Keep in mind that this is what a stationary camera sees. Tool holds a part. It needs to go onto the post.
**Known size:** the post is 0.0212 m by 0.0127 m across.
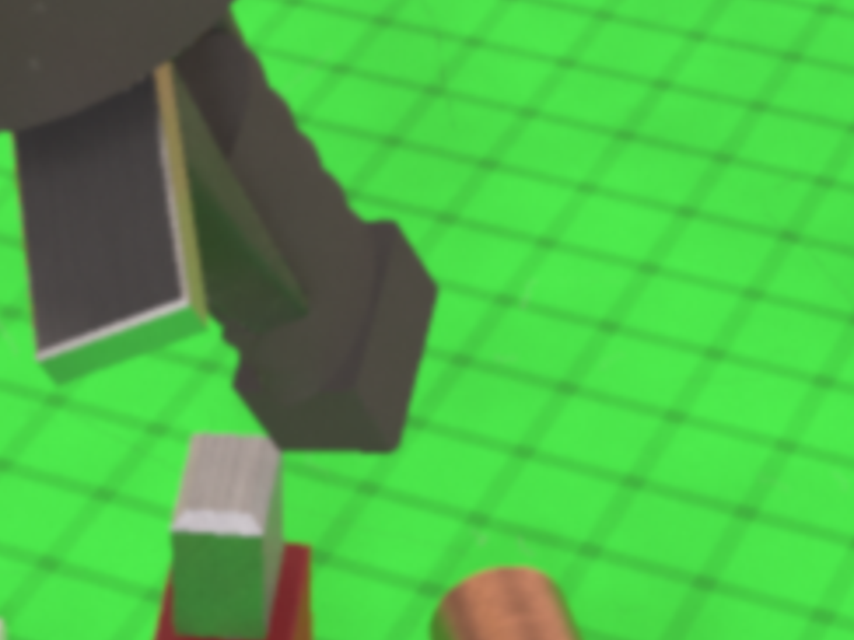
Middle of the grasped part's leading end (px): (359, 369)
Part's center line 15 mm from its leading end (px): (317, 308)
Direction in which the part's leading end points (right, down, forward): [0.41, 0.53, 0.74]
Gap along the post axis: 19.0 mm
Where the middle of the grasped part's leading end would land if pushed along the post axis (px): (359, 480)
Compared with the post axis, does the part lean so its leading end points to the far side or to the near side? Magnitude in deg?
Far side, 18°
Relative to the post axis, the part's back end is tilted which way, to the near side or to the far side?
Near side
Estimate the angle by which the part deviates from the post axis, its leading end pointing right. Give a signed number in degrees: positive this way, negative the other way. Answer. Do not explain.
+22
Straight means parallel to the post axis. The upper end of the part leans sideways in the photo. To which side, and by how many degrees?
Left, 22°
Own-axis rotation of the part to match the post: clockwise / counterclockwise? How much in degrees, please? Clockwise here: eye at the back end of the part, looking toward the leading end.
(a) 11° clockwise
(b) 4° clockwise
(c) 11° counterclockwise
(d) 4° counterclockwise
c
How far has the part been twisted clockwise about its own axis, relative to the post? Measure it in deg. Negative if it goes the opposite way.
+11
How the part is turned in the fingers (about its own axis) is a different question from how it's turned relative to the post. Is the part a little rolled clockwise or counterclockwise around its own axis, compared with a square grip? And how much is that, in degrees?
Clockwise, 23°
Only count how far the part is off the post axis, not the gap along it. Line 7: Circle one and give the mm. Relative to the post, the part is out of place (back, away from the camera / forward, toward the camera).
Forward, toward the camera, 2.3 mm
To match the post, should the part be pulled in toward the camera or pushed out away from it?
Pushed out
